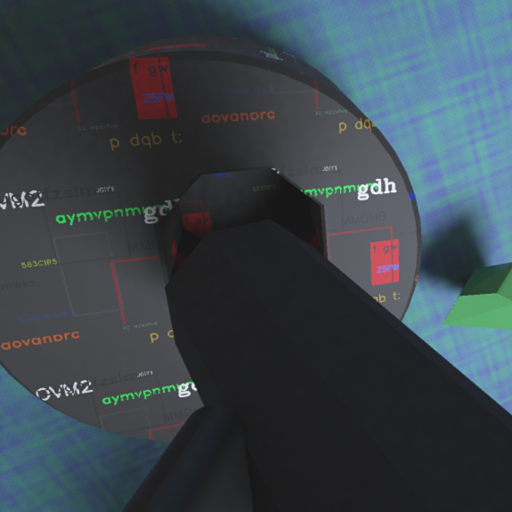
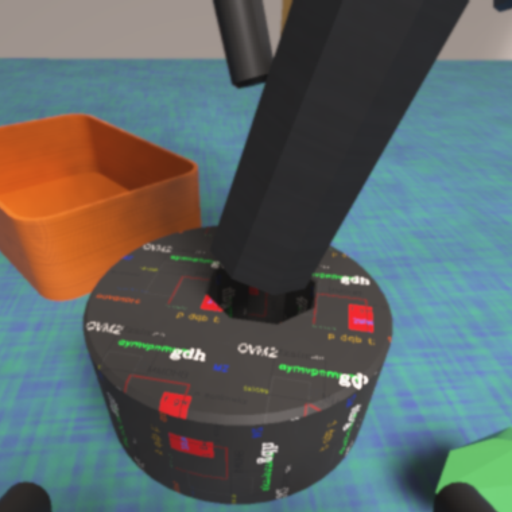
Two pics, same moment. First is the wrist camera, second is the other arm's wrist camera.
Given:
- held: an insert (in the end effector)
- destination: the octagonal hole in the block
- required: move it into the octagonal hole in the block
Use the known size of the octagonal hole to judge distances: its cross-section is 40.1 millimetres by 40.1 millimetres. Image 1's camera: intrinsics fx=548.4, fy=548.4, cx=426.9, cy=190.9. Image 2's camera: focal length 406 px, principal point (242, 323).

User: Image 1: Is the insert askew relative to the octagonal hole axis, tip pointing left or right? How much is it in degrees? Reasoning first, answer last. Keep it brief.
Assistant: Tip at (247, 292)
50 mm back along its center line: (343, 415)
If it were straight, that would be at (250, 448)
The difference has a component of 95.7 px right
At about 6.3 px/mm, that's 95.7 / 6.3 = 15.2 mm
Its back end leans asin(15.2 / 50) = 18° that way, so its tip points left
So: Left, 18 degrees

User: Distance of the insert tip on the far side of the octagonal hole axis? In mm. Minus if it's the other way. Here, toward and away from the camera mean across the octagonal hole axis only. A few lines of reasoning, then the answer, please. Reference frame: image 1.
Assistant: Image 1: tip at (247, 292), octagonal hole at (246, 244)
Image 2: tip at (261, 258), octagonal hole at (262, 286)
Let g be the gap along the axis, d the offset away from image 1's camera, and s the offset to the right in image 1
s ≈ 0.2 mm
In image 1 it looks 11.4 mm out along the axis: 0.42 g + 0.91 d = 11.4
In image 2 it looks 9.8 mm out along the axis: 0.81 g - 0.58 d - 0.13 s = 9.8
Solving: g = 15.9 mm, d = 5.2 mm
So: 5.2

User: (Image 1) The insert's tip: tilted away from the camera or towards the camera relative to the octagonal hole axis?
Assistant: Away
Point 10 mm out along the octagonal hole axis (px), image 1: (246, 261)
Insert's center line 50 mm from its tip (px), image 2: (325, 113)
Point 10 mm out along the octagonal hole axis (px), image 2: (263, 264)
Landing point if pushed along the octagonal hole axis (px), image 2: (259, 294)
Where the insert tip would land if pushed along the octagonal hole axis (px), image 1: (247, 262)
